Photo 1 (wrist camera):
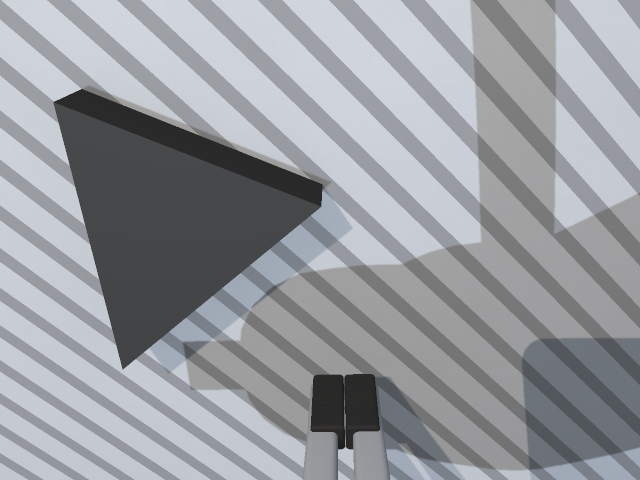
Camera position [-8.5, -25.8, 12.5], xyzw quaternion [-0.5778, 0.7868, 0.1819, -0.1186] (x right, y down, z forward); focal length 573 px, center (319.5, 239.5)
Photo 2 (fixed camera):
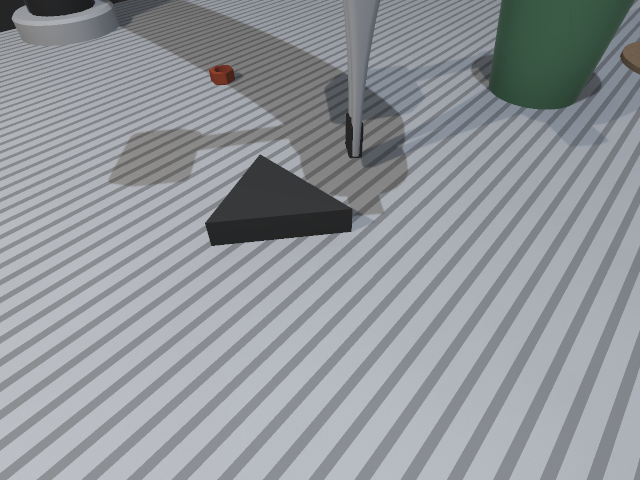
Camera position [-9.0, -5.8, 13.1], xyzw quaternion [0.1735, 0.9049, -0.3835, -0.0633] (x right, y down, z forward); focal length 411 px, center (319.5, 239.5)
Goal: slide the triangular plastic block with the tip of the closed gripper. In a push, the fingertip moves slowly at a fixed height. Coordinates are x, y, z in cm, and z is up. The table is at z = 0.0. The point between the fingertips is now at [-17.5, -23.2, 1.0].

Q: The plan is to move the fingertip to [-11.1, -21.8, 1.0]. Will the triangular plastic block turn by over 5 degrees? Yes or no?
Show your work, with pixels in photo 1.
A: The push goes from [344, 384] to [191, 166].
In photo 1, it goes mostly up.
The center of mass is at [174, 223]. Projected to the push's height, it's at [171, 228].
The push's line passes right of the center of mass.
Pushing up, right of the center of mass, turns it counterclockwise.
Answer: Yes
